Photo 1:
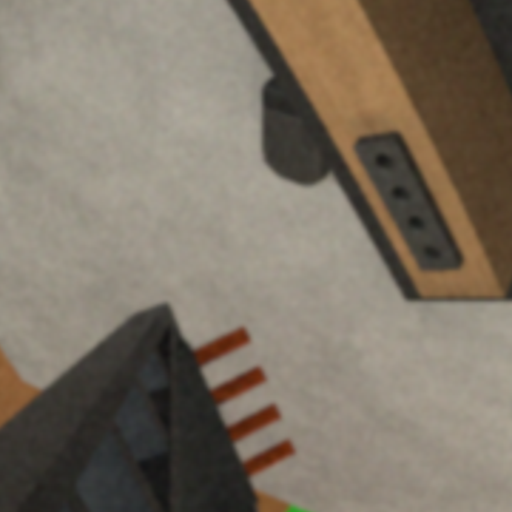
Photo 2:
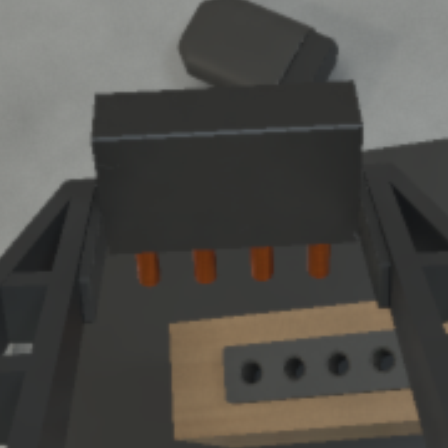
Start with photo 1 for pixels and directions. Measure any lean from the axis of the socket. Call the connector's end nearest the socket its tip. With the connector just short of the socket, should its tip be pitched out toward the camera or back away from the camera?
Back away from the camera

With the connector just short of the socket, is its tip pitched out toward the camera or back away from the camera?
Out toward the camera

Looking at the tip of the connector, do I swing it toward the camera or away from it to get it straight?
Away

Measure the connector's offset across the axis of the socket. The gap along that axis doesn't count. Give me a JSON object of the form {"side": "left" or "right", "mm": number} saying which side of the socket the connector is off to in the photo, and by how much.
{"side": "left", "mm": 4.9}

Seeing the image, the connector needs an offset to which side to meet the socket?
The right

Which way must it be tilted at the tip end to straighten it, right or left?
left

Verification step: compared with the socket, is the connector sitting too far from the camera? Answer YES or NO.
YES
